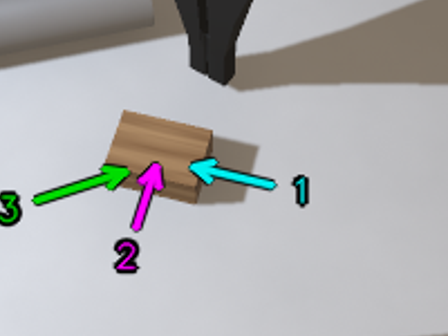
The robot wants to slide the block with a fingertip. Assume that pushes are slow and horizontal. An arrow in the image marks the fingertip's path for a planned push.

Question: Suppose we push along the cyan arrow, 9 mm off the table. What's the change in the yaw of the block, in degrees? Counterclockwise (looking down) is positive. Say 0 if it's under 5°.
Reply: 0
